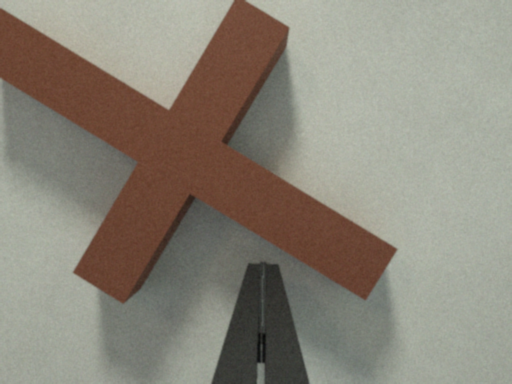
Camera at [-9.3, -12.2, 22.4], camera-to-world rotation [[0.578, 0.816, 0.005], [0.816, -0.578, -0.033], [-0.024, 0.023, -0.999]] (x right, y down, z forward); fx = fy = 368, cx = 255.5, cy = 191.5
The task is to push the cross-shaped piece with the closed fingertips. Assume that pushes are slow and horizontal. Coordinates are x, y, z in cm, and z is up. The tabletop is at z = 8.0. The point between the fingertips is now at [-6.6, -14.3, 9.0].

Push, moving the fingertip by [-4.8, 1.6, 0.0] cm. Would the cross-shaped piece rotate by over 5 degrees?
Yes.

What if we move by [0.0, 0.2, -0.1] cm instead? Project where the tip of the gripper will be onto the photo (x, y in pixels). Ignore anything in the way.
[267, 272]

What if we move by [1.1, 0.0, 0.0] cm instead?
[281, 301]

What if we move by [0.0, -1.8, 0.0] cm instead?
[222, 304]
